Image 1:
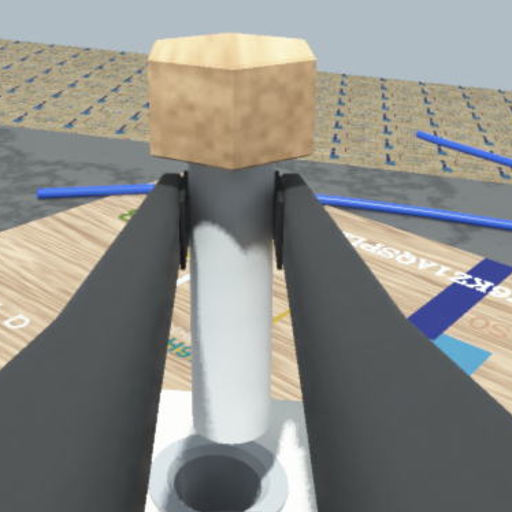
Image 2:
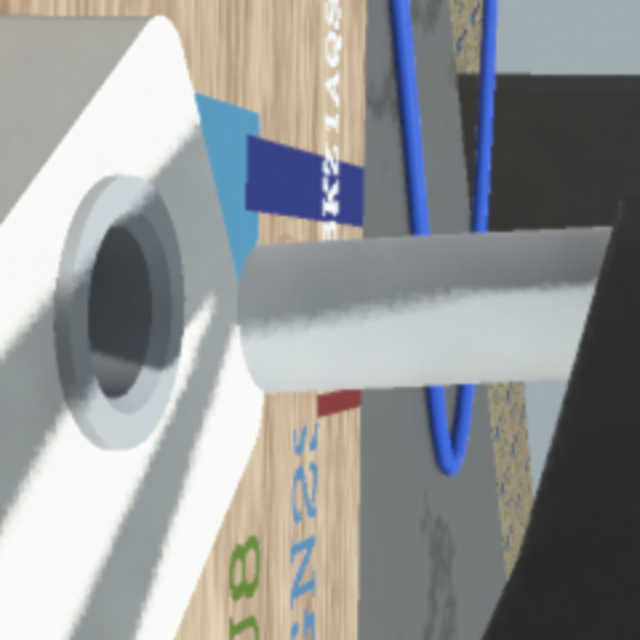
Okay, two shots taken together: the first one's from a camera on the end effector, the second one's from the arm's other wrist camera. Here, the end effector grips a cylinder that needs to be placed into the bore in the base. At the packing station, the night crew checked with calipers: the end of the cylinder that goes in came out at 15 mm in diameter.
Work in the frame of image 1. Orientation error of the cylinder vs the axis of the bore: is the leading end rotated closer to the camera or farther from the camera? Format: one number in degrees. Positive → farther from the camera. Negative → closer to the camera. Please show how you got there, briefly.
Leading end at (231, 418)
50 mm back along its center line: (231, 171)
If it were straight, that would be at (251, 172)
The difference has a component of 0.0 px farther from the camera
At about 1.91 px/mm, that's 0.0 / 1.91 = 0.0 mm
Its back end leans asin(0.0 / 50) = 0° that way
So: 0
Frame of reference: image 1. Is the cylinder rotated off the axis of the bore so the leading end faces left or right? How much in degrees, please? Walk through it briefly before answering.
Leading end at (231, 418)
50 mm back along its center line: (231, 171)
If it were straight, that would be at (251, 172)
The difference has a component of 20.3 px left
At about 5.76 px/mm, that's 20.3 / 5.76 = 3.5 mm
Its back end leans asin(3.5 / 50) = 4° that way, so its leading end points right
So: right, 4°
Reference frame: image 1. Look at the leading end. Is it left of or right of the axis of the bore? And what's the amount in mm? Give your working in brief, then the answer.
Leading end at (231, 418), bore at (218, 477)
Gap along the axis ≈ 12.7 mm
Pushed straight in, it lands at (226, 473)
Its miss has a component of 7.9 px right
Scale that way ≈ 5.12 px/mm
Offset = 7.9 / 5.12 = 1.5 mm
So: right, 1.5 mm
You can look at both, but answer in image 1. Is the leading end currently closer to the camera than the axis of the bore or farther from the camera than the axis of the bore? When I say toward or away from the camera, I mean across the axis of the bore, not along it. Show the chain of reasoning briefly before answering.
Image 1: leading end at (231, 418), bore at (218, 477)
Image 2: leading end at (266, 318), bore at (132, 312)
Let g be the gap along the axis, d the offset away from image 1's camera, and s the offset to the right in image 1
s ≈ 1.5 mm
In image 1 it looks 10.6 mm out along the axis: 0.77 g + 0.63 d = 10.6
In image 2 it looks 0.4 mm across the axis (down is positive): -0.6 d + 0.8 s = 0.4
Solving: g = 12.7 mm, d = 1.3 mm
So: farther
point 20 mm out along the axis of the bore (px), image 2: (333, 314)
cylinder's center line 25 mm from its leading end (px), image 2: (513, 306)
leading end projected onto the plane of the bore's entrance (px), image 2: (140, 316)
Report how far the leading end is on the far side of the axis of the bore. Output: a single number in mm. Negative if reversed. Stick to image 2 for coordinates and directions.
+2.0
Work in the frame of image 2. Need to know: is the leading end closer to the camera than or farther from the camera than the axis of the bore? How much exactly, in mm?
farther, 2.0 mm
